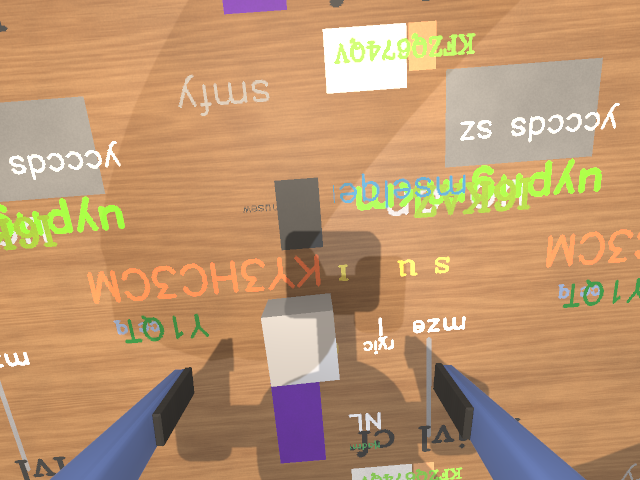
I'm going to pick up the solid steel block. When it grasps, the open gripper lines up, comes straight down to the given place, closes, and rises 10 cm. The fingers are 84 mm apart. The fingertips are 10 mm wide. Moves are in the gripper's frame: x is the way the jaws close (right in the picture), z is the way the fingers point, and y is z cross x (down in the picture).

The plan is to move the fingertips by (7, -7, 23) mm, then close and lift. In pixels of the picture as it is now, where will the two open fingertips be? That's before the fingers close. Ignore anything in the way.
(231, 326) and (427, 323)

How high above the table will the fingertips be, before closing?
23 mm

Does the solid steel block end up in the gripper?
No.

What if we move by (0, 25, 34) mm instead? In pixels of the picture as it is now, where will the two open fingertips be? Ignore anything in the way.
(228, 377) and (400, 374)

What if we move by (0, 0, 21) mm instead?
(215, 344) and (412, 341)

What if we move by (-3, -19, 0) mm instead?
(179, 330) and (428, 326)
